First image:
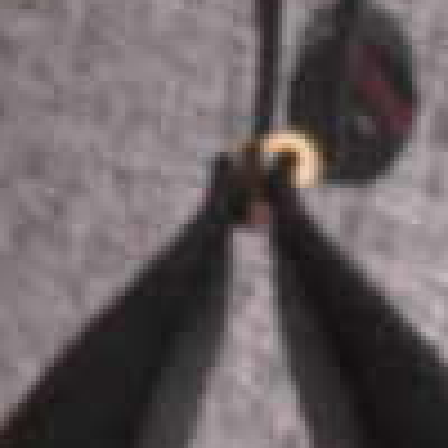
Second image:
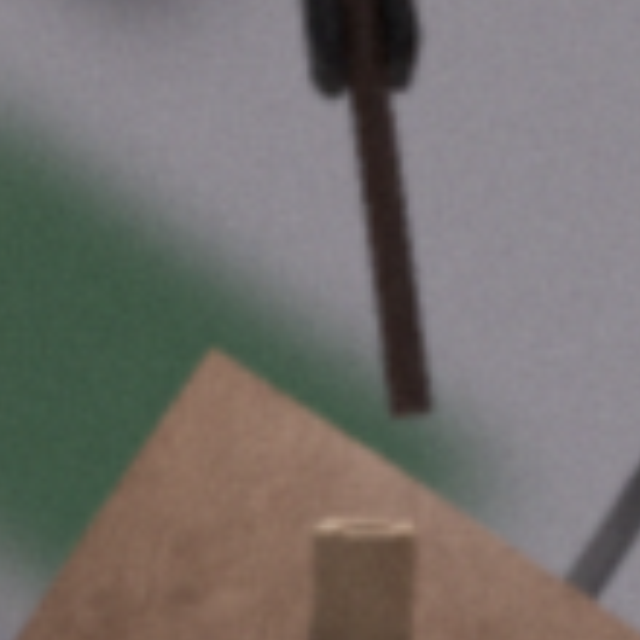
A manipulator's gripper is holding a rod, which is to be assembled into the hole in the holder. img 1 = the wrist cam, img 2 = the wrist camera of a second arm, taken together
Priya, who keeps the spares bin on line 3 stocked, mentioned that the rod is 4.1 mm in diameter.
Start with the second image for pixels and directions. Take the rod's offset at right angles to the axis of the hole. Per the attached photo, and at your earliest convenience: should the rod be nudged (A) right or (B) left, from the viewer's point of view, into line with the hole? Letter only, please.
B
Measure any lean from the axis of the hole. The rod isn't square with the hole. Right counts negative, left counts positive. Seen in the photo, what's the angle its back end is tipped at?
8.4°
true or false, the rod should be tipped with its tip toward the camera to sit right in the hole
false
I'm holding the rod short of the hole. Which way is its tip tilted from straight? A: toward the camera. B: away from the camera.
A
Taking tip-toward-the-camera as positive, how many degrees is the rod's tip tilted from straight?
5.8 degrees
